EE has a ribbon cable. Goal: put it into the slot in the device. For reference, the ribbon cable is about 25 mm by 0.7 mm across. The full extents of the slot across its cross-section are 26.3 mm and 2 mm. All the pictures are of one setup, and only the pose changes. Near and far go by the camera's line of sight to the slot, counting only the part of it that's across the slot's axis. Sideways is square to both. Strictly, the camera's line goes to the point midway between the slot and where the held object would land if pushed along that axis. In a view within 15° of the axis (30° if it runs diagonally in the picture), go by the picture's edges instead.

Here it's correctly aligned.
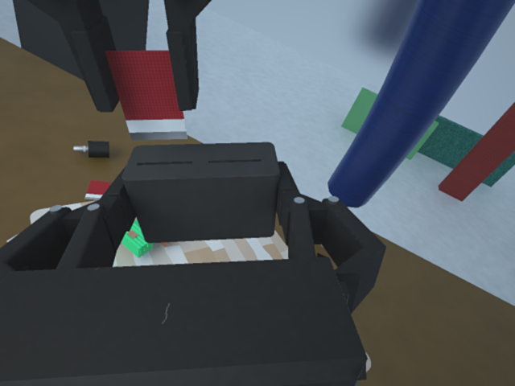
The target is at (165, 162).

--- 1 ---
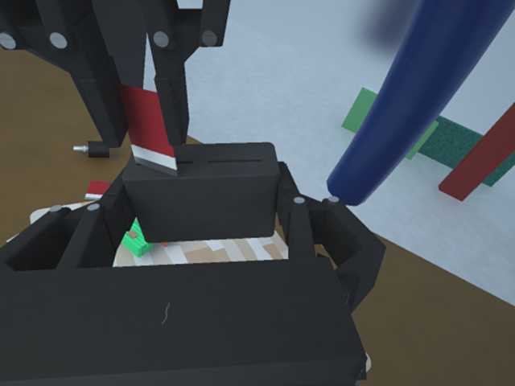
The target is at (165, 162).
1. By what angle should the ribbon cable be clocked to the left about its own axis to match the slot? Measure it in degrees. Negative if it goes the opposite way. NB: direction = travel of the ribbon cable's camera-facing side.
-31
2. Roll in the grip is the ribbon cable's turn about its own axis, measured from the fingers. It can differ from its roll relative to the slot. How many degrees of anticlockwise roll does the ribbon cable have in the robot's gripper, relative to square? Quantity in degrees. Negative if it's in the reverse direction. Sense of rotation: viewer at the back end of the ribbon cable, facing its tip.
-31
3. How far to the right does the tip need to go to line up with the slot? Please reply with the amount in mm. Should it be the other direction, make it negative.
4.6
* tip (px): (156, 169)
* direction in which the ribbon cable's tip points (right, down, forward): [-0.03, 0.78, 0.63]

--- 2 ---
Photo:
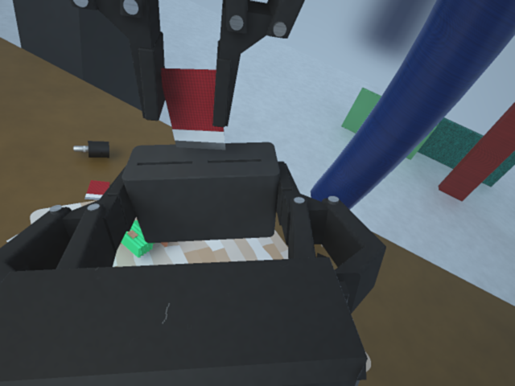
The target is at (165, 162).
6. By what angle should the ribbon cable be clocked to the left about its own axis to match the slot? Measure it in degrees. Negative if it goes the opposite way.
-12
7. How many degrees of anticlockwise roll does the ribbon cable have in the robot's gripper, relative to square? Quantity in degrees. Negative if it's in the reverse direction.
-12
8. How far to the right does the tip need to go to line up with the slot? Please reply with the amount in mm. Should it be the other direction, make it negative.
-18.2
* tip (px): (201, 148)
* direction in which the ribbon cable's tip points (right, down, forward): [0.02, 0.74, 0.67]

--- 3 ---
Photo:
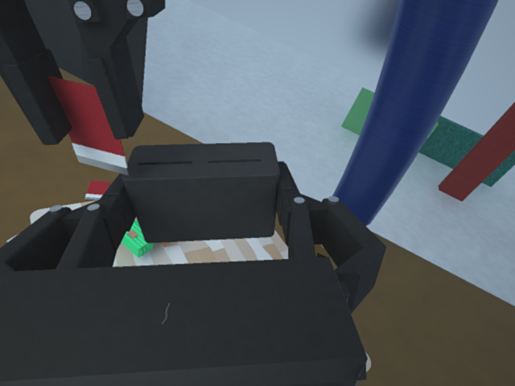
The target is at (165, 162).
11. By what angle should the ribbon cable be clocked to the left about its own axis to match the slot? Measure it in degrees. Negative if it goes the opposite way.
-21
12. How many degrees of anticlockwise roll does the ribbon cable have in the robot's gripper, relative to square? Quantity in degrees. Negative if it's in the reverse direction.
-21
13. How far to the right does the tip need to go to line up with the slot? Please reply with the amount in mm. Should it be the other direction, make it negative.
26.4
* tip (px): (103, 168)
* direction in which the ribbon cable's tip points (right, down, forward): [-0.10, 0.74, 0.66]
